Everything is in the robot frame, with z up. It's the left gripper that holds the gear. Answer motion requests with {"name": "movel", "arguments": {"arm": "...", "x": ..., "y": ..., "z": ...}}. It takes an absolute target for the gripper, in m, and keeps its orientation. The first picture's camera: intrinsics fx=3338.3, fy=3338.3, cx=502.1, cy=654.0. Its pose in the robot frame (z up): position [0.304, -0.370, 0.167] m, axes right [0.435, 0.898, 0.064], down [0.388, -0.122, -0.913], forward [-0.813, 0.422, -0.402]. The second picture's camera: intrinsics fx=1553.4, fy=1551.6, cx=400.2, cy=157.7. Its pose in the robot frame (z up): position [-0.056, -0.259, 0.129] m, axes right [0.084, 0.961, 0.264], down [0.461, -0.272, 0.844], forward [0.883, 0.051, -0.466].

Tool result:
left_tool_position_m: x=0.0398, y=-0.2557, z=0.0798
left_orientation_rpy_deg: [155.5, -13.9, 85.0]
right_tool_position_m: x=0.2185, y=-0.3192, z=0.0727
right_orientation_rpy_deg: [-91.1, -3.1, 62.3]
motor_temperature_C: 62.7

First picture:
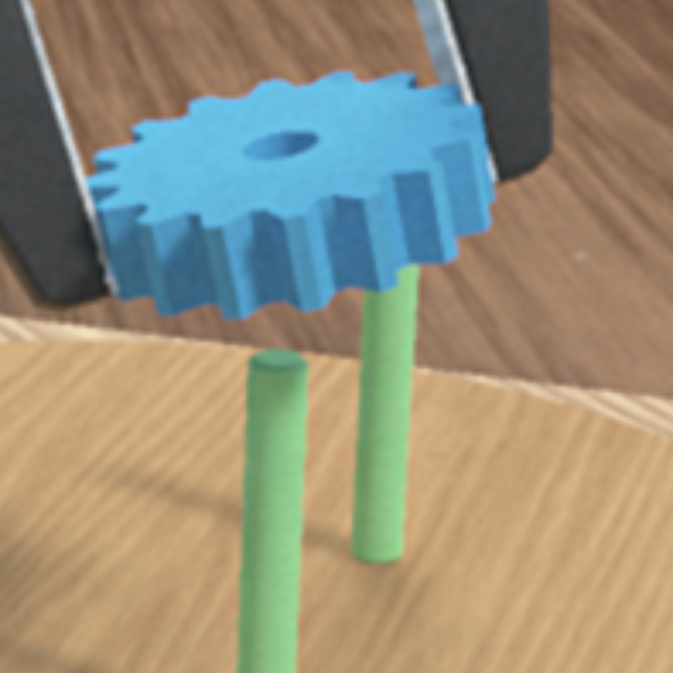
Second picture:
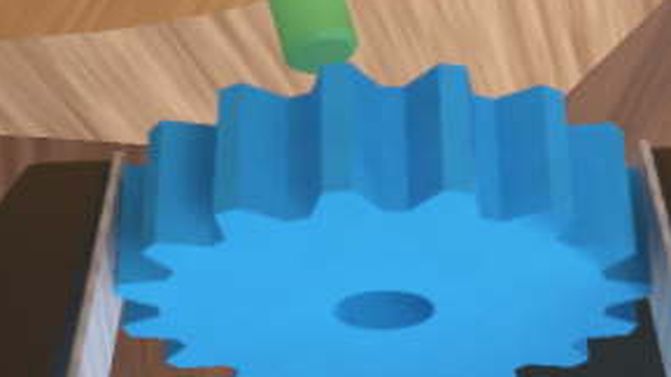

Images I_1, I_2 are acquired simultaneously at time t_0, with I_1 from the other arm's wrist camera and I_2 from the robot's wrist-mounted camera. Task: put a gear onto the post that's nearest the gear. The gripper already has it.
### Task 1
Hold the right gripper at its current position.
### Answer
{"name": "movel", "arguments": {"arm": "right", "x": 0.2185, "y": -0.3192, "z": 0.0727}}
